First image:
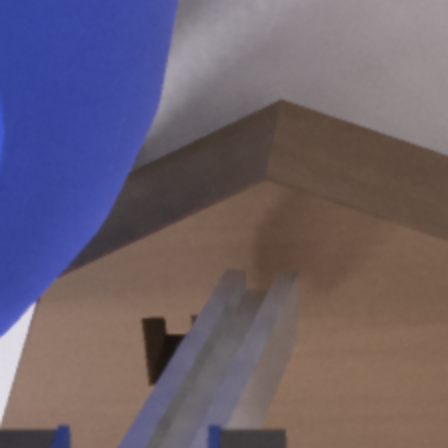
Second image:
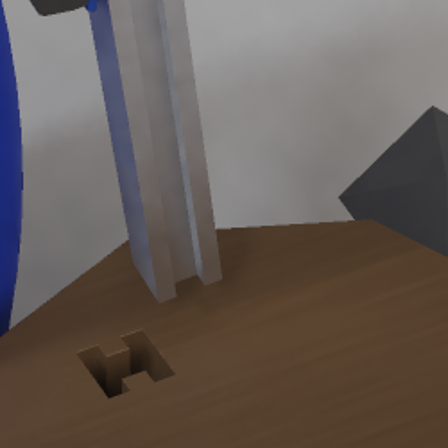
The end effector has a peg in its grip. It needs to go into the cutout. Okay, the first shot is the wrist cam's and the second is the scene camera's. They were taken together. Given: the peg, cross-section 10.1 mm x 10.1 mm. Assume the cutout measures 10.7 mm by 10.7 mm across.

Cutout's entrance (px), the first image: (181,350)
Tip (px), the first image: (262,304)
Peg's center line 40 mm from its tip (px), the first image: (200,428)
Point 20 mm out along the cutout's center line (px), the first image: (164,408)
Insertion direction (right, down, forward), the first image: [0.06, -0.35, 0.93]
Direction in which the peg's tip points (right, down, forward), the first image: [0.18, -0.34, 0.92]
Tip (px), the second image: (177,270)
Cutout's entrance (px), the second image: (125,363)
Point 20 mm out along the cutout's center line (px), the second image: (123,258)
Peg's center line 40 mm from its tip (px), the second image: (143,56)
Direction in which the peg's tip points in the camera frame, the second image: [0.18, 0.68, 0.71]
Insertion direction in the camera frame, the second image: [0.07, 0.72, 0.69]
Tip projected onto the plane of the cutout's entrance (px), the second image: (177,299)
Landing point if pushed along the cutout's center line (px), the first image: (264,290)
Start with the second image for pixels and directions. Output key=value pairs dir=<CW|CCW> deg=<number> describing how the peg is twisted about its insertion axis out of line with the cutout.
dir=CW deg=4
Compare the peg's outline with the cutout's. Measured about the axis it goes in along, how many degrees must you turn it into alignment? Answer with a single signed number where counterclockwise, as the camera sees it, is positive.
+4 degrees
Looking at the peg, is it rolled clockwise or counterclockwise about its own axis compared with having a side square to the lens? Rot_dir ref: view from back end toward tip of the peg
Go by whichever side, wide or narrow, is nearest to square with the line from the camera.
Counterclockwise
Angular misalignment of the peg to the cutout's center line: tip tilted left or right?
Right
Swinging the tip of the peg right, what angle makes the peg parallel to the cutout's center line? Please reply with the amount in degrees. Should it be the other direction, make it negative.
-6
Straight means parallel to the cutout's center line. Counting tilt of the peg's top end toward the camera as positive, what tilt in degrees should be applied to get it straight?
-2°
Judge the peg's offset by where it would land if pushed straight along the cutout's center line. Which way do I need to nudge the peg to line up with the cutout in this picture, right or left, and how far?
Left, 7.6 mm
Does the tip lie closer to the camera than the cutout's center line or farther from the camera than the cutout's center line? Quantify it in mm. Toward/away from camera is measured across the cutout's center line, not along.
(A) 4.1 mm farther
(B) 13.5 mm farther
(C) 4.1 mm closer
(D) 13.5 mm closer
B
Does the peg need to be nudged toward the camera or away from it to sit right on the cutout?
Toward it
